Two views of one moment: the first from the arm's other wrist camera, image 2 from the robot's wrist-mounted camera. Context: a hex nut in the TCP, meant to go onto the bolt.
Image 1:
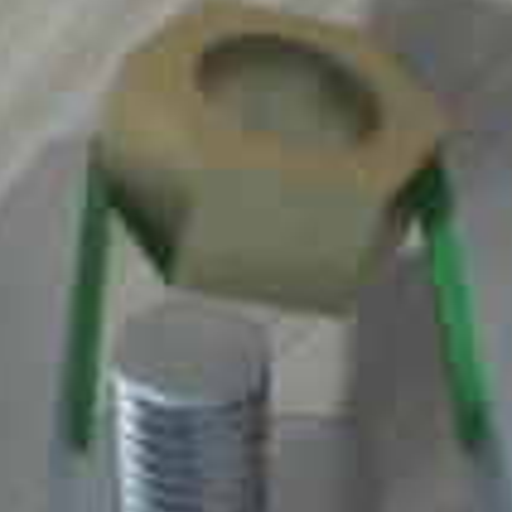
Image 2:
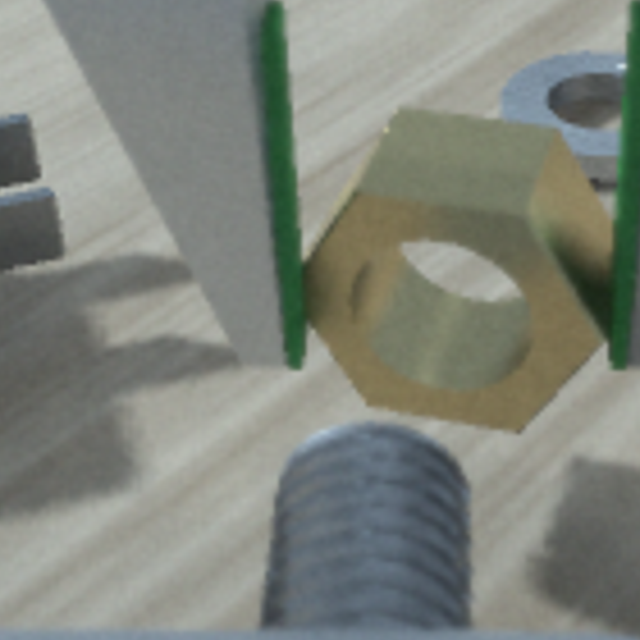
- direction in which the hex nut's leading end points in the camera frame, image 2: [-0.27, 0.59, -0.76]
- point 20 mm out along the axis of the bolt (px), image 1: (189, 122)
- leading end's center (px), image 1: (248, 210)
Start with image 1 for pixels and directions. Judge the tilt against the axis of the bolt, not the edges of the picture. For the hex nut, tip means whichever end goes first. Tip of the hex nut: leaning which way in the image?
Left
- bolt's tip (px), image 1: (191, 346)
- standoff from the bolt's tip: 14 mm
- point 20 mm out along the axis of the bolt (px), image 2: (385, 288)
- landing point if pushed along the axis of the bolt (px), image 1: (245, 365)
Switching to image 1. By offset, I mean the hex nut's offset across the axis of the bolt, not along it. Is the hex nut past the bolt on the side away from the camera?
No
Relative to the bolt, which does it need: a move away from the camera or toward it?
away
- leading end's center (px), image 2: (440, 318)
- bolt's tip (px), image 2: (373, 488)
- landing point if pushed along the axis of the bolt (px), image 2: (438, 464)
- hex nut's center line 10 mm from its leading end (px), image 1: (289, 93)
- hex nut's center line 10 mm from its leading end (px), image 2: (476, 232)
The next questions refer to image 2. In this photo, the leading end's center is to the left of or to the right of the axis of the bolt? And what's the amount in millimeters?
right, 4 mm
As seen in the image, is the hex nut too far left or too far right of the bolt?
Too far right
